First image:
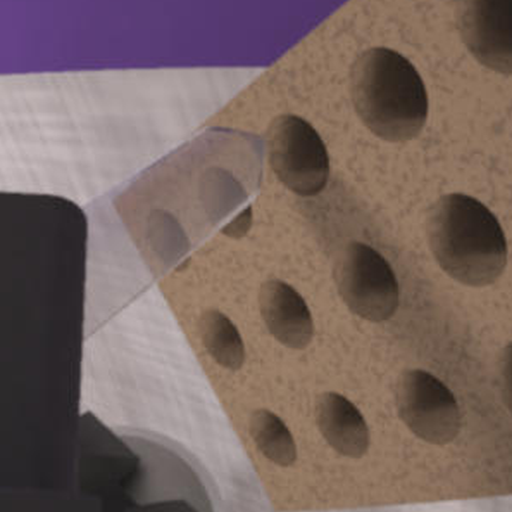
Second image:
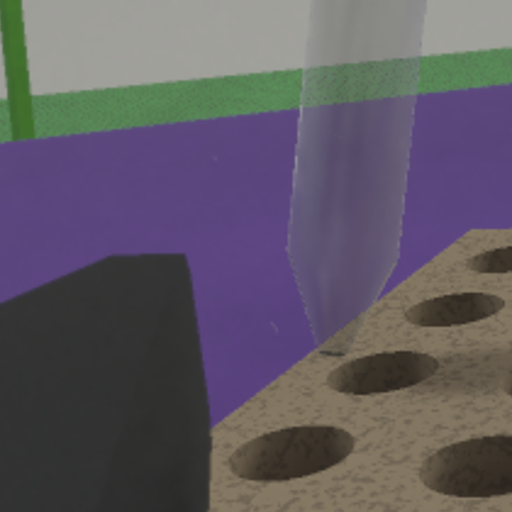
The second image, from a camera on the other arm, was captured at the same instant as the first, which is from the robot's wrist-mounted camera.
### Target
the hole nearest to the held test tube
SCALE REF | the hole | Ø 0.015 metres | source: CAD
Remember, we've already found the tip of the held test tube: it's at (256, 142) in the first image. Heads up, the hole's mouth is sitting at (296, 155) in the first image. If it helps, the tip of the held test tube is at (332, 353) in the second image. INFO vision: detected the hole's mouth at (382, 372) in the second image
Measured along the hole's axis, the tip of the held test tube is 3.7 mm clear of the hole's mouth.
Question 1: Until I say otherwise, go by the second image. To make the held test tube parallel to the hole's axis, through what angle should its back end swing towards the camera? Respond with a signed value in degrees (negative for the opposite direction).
10

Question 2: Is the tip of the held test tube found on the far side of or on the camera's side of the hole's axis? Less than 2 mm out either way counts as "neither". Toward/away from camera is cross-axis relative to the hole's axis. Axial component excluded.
neither

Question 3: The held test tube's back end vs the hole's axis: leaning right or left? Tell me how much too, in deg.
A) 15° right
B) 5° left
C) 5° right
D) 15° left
A

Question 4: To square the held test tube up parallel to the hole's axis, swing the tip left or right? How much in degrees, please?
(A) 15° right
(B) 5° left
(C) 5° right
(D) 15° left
A

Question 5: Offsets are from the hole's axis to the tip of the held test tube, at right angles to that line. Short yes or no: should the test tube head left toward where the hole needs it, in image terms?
No
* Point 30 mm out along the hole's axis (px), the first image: (164, 219)
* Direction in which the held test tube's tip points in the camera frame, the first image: [0.61, -0.46, 0.64]
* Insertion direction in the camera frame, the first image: [0.81, -0.41, 0.41]
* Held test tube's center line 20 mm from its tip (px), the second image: (347, 199)
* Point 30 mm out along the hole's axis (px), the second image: (345, 146)
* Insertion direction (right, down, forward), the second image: [0.16, 0.93, 0.34]
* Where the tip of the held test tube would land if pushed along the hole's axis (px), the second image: (336, 380)
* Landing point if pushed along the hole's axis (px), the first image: (271, 136)
